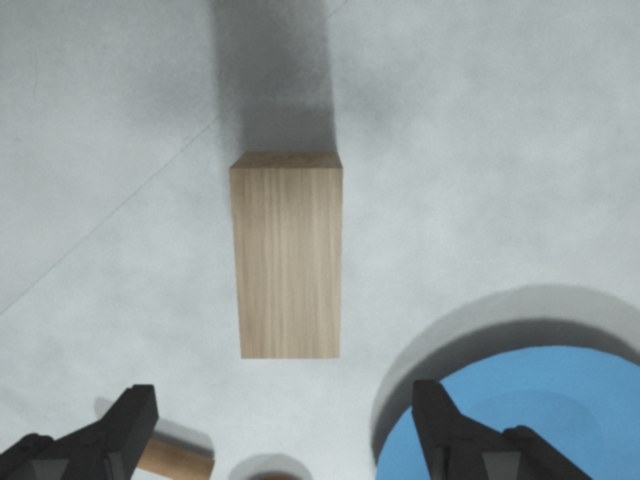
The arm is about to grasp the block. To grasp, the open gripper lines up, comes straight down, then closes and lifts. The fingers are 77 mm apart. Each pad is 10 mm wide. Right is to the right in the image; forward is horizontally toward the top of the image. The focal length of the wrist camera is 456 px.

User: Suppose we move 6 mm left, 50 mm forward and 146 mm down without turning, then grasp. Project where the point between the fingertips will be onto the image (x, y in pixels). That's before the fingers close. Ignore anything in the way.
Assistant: (287, 157)

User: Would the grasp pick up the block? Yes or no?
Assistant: Yes

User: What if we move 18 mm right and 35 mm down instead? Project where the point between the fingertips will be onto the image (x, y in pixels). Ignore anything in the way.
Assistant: (339, 336)

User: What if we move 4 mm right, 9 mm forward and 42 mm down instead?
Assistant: (302, 306)
